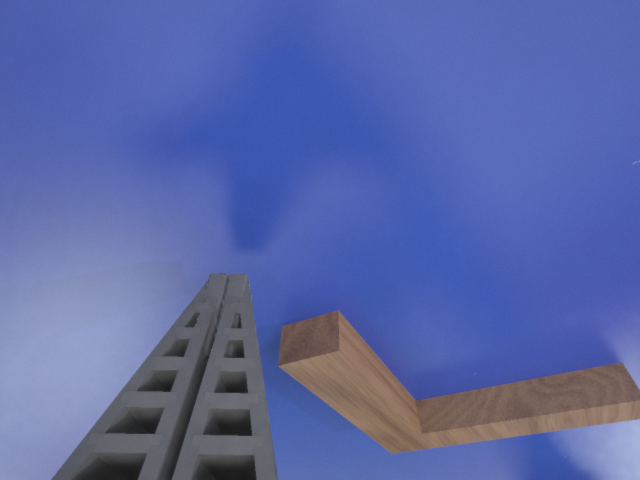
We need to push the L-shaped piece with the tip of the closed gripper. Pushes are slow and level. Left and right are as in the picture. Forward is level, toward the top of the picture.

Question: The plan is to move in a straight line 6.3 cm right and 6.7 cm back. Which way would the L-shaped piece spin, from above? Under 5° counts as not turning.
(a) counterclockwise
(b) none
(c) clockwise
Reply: b

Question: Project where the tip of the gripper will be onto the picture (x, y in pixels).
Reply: (394, 381)

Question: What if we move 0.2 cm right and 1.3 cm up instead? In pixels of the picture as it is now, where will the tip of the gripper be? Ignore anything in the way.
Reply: (232, 325)

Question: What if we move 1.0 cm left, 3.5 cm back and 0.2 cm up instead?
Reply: (221, 349)

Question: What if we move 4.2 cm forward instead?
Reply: (204, 187)

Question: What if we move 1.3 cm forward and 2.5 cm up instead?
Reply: (207, 337)
